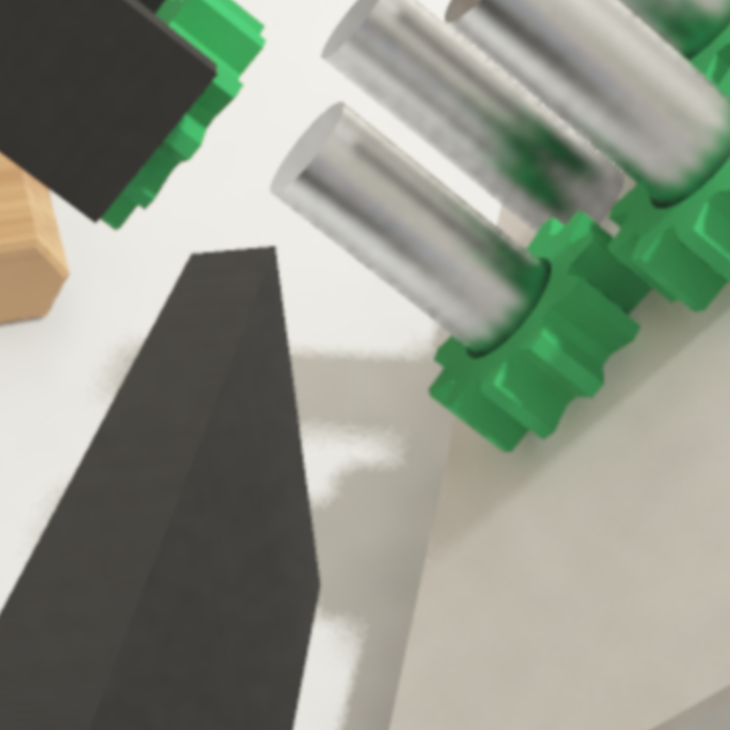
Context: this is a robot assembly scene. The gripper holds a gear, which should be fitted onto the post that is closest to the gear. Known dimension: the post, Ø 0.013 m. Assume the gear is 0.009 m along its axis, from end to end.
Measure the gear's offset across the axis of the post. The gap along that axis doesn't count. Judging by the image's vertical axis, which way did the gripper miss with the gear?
Down
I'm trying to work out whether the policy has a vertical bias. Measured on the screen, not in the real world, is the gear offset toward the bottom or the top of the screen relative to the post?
Bottom
